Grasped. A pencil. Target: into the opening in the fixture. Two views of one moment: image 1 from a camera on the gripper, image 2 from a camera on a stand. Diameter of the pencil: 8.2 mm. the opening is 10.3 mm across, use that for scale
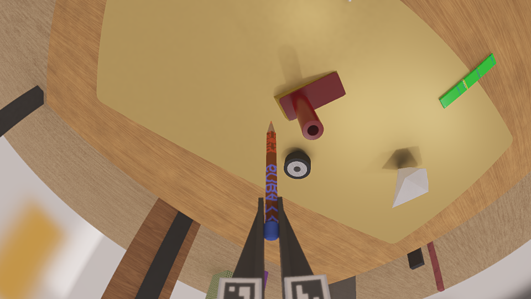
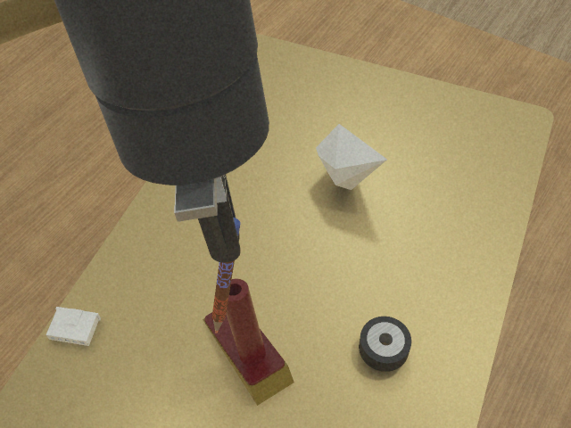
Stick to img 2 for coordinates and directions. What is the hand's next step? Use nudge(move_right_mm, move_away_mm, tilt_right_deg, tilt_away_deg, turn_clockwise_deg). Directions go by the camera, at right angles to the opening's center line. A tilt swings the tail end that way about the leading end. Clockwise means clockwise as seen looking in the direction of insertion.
nudge(18.9, 33.0, -16, 5, 0)
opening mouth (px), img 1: [313, 130]
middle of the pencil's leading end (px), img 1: [271, 121]
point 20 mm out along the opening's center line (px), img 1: [317, 141]
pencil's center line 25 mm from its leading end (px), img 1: [271, 143]
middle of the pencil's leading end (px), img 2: [216, 333]
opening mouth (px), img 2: [233, 289]
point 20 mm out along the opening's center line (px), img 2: [228, 269]
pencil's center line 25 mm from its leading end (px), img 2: [220, 308]
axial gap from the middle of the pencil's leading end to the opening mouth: 4 mm
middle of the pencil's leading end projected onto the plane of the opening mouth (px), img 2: [217, 337]
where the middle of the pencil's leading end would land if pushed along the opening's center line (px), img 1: [270, 119]
